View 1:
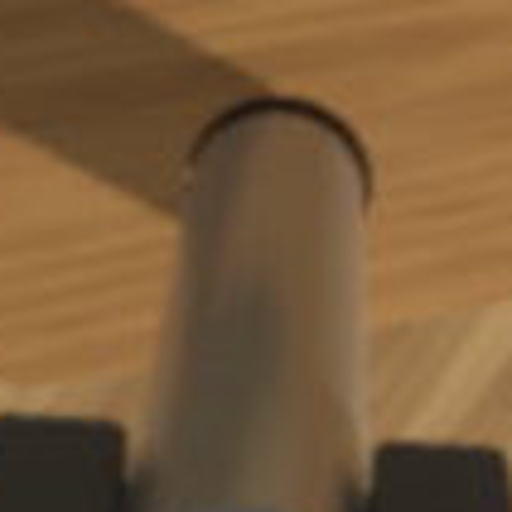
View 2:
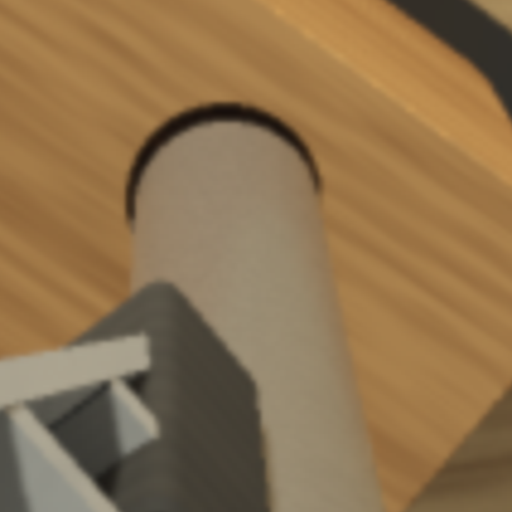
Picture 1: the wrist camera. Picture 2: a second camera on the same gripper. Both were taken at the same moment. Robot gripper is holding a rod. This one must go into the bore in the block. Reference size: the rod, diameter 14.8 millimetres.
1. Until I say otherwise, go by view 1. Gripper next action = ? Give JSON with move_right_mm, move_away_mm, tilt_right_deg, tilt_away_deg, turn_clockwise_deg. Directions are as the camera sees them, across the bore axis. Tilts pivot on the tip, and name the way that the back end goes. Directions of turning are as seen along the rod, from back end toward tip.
{"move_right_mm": 0.1, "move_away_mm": -0.1, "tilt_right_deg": 0, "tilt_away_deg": 0, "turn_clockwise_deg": 0}
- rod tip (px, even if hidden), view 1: (275, 191)
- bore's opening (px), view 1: (278, 183)
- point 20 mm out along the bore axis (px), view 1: (270, 264)
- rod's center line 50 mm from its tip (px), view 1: (252, 431)
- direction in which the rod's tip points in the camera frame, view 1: [-0.09, -0.24, 0.97]
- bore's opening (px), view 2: (223, 199)
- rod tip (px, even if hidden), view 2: (226, 208)
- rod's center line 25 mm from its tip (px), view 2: (235, 320)
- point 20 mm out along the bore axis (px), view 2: (231, 283)
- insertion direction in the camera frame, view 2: [-0.01, -0.42, 0.91]
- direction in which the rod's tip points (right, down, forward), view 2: [0.00, -0.42, 0.91]
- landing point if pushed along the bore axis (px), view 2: (225, 200)
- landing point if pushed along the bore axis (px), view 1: (276, 184)
